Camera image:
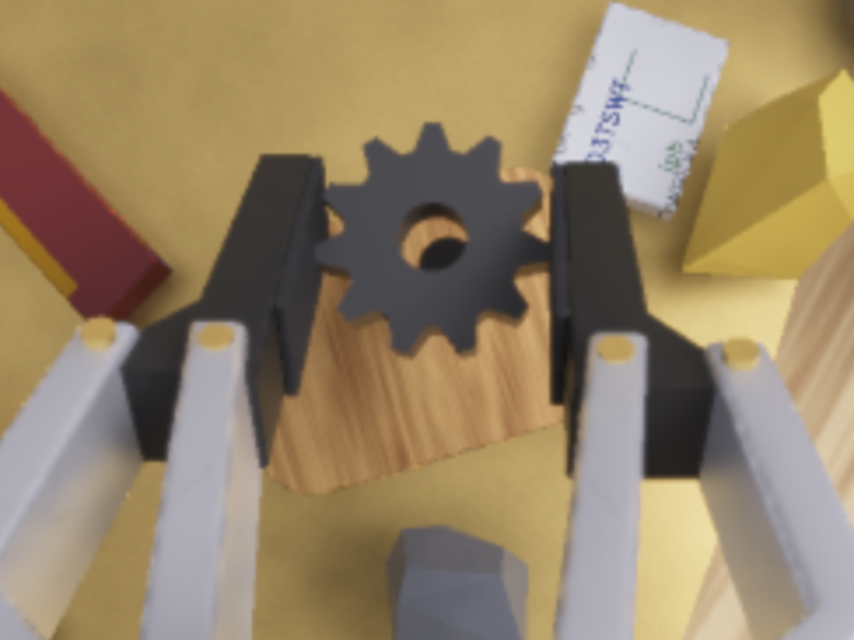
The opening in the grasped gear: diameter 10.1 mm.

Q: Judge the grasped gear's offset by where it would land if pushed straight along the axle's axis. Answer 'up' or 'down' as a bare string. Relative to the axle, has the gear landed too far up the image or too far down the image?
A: up
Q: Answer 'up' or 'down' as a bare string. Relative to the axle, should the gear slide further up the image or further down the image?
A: down
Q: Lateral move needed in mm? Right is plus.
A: 1 mm
